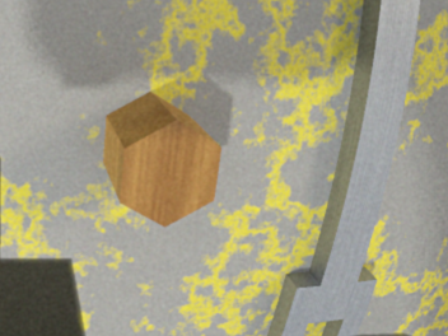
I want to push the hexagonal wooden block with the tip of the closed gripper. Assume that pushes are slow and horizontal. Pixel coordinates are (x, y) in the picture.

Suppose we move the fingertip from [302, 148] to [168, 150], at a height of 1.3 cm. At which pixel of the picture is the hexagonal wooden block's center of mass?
[158, 155]

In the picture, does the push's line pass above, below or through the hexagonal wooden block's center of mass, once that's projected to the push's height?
Through it

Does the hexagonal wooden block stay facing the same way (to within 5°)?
Yes.
